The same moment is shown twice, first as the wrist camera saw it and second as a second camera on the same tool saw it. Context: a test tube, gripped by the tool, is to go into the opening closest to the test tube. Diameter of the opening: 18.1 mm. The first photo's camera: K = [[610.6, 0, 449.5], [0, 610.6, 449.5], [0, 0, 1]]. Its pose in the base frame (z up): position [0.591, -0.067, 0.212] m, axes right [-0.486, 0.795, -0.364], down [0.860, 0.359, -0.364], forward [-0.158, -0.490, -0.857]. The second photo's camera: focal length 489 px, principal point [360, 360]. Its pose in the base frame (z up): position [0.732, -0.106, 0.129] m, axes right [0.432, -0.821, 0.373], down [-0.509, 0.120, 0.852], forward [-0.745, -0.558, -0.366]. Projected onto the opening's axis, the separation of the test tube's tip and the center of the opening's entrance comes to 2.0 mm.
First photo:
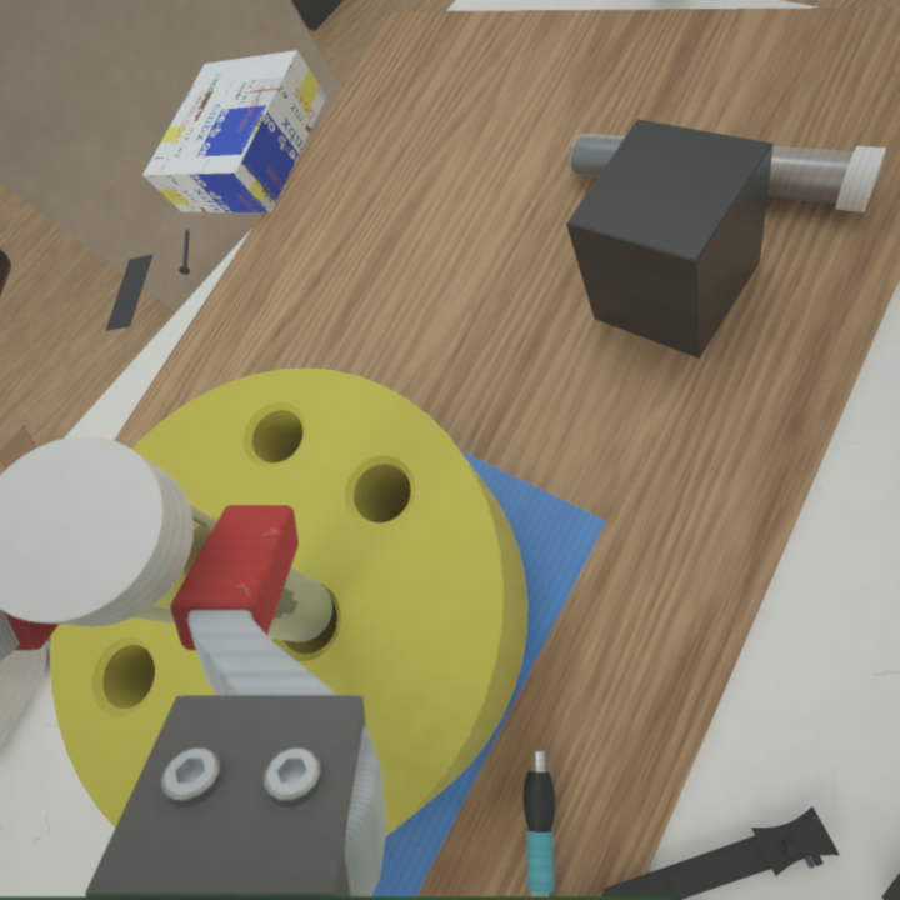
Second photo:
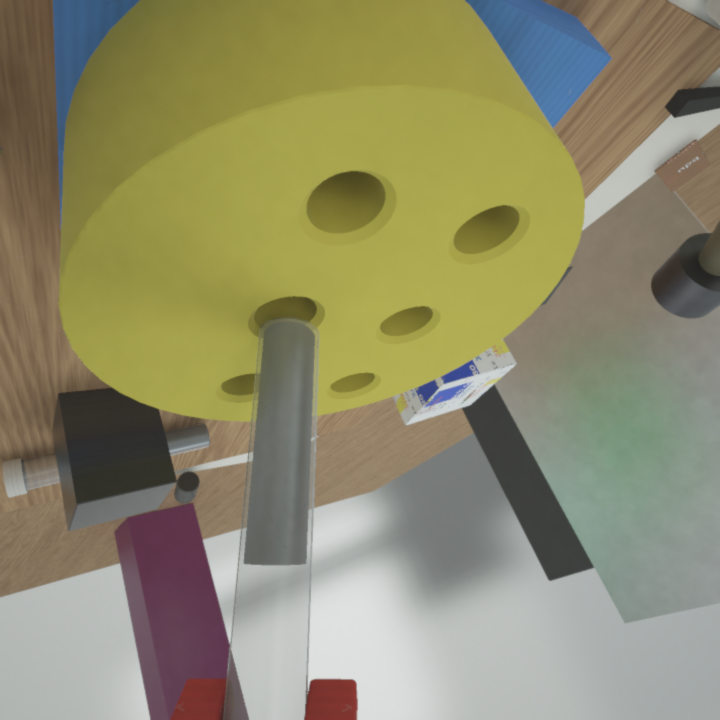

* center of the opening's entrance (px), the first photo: [304, 620]
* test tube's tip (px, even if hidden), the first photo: [302, 610]
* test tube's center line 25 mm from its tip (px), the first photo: [279, 601]
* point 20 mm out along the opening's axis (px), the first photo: [268, 616]
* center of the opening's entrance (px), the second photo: [287, 319]
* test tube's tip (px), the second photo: [289, 330]
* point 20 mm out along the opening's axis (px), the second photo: [300, 381]
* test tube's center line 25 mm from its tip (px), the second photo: [284, 412]
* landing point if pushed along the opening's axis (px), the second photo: [288, 324]
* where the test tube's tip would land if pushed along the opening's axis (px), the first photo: [305, 610]
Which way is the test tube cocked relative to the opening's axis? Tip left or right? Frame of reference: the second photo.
right
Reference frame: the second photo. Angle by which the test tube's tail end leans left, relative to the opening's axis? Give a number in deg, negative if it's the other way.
+13.9
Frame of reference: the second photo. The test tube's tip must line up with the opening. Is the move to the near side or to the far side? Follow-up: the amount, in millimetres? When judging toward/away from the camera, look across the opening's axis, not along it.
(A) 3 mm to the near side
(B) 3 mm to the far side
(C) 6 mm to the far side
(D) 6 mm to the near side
A
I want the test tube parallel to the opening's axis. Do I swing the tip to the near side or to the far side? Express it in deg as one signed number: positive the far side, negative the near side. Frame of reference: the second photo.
+2.0
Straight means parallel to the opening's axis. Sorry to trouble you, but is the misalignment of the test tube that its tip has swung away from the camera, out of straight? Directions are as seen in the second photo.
No
